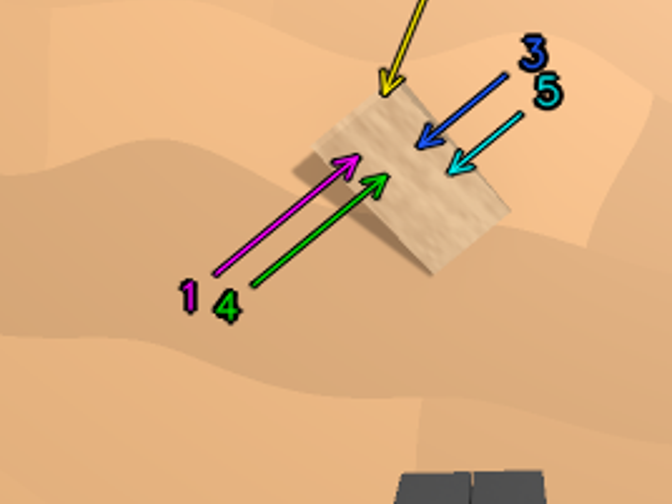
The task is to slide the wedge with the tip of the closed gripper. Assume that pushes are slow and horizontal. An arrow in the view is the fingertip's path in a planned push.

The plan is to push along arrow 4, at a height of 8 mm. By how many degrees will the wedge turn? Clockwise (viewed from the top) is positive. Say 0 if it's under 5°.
0
